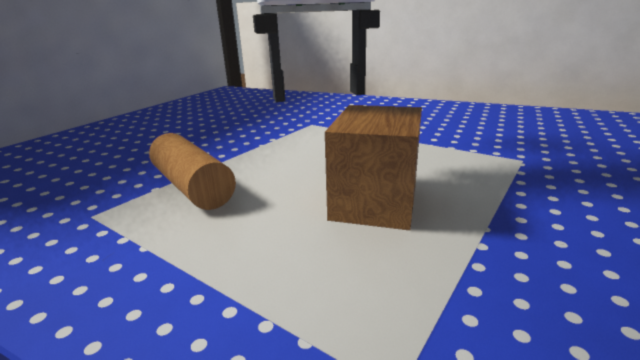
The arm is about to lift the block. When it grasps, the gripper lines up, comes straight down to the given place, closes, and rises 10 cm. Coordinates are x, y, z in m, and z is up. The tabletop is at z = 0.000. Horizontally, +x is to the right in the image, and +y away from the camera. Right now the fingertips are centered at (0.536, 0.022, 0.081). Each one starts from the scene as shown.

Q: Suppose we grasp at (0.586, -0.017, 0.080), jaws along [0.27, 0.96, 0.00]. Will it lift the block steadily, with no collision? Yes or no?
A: No

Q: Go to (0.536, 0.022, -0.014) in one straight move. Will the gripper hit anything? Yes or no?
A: Yes

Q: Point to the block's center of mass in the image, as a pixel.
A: (376, 161)

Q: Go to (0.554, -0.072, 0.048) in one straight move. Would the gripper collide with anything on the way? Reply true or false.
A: true

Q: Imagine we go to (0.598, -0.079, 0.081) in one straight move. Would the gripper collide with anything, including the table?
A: No

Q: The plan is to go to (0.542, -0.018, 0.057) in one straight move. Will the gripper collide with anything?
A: Yes
